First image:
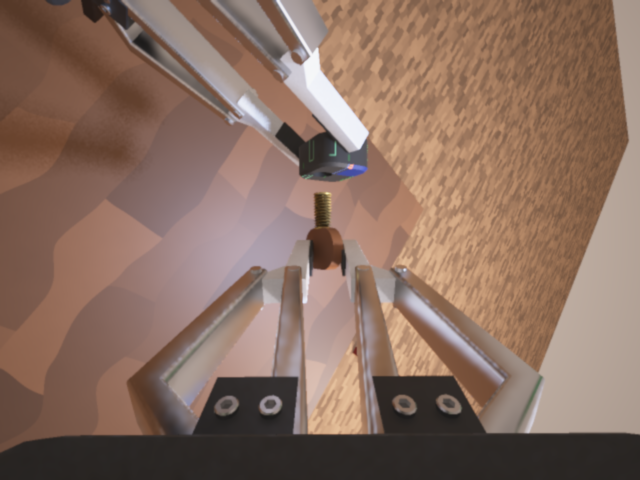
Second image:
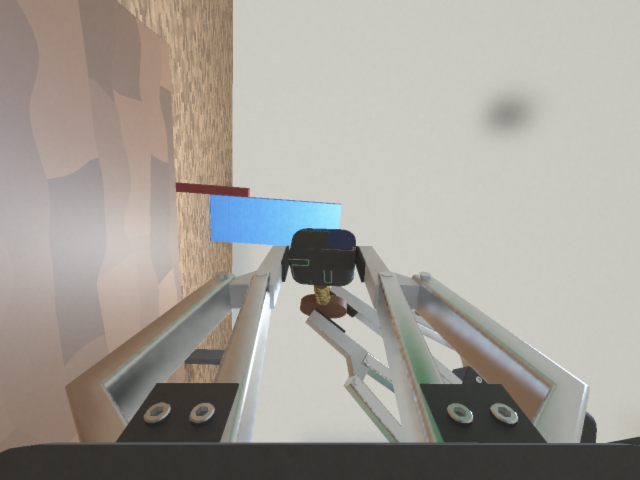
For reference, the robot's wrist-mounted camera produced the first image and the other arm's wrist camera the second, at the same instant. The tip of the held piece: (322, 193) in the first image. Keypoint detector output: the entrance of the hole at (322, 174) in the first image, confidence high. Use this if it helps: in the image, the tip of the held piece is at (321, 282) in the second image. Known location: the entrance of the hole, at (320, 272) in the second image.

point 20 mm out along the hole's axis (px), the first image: (322, 211)
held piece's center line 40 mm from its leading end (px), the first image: (323, 267)
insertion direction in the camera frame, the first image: [0.00, -1.00, 0.01]
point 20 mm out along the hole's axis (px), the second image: (322, 291)
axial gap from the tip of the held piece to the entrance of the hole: 10.3 mm
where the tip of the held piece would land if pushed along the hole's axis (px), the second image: (320, 272)
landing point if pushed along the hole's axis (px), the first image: (322, 174)
